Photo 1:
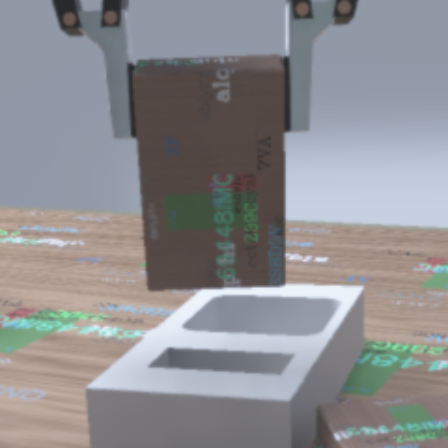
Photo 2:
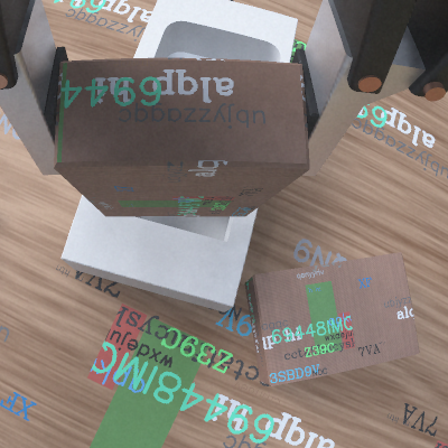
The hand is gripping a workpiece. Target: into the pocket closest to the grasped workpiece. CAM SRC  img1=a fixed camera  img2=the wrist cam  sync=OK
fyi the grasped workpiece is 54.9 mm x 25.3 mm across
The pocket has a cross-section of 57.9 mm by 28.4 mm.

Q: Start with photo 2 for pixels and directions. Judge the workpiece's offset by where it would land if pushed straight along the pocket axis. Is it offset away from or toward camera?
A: Toward
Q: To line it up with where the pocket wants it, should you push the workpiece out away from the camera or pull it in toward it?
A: Push out
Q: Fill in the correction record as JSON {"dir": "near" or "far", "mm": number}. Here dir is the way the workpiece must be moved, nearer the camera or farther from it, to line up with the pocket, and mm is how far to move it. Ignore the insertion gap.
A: {"dir": "far", "mm": 7.2}
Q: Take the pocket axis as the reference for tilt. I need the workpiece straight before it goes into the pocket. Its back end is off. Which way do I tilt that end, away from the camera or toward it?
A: Away from the camera.
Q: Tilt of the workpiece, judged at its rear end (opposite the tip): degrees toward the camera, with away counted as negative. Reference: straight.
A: 9°
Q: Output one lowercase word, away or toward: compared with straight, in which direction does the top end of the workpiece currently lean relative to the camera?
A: toward
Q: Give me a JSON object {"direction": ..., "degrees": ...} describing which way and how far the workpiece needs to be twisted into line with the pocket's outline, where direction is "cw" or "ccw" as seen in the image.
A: {"direction": "cw", "degrees": 16}
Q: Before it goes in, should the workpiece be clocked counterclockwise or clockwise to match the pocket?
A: clockwise
